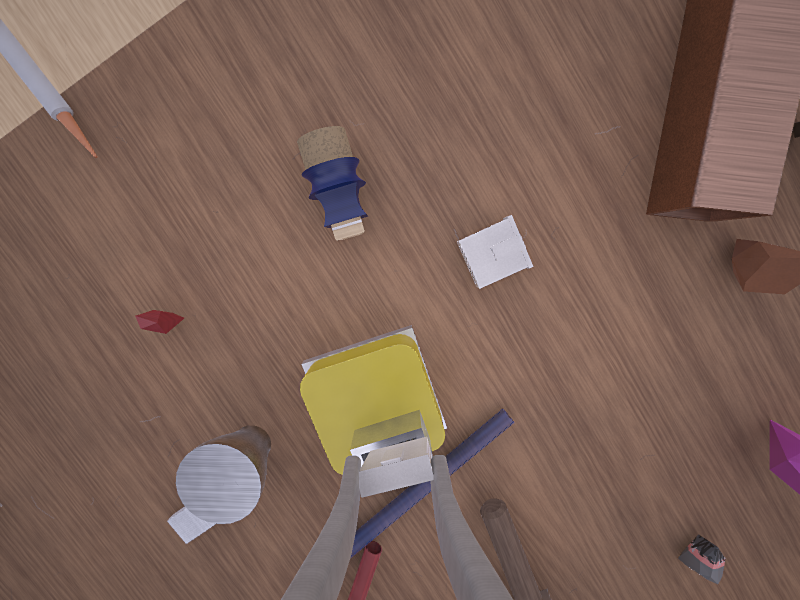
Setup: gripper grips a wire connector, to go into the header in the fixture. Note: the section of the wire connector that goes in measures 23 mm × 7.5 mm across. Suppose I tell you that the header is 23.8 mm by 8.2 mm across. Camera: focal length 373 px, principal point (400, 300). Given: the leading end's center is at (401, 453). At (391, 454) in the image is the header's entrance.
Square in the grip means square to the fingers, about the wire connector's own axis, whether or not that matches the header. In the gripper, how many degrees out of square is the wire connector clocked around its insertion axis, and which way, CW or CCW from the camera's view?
14.5° CCW
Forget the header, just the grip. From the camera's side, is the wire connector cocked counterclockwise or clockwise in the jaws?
counterclockwise
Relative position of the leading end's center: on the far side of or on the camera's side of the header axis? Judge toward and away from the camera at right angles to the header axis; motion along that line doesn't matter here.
camera's side
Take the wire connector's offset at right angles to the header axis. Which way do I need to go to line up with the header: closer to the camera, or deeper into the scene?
Deeper into the scene.
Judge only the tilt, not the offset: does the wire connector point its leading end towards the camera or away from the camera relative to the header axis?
away
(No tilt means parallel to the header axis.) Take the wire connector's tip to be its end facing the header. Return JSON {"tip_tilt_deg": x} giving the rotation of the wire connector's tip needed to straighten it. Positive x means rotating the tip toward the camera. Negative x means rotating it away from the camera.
{"tip_tilt_deg": 18.1}
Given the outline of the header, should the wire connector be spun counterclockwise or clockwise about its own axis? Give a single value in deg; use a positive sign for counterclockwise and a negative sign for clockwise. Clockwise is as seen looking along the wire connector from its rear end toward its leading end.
3.3
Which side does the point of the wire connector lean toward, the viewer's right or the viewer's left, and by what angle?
The viewer's right, 5.2°
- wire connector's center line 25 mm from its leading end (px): (394, 475)
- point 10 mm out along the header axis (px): (391, 470)
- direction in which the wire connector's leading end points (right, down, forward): [0.08, 0.11, 0.99]
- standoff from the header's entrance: 4.8 mm
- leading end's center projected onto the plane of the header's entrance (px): (401, 445)
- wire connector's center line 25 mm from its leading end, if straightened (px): (401, 499)
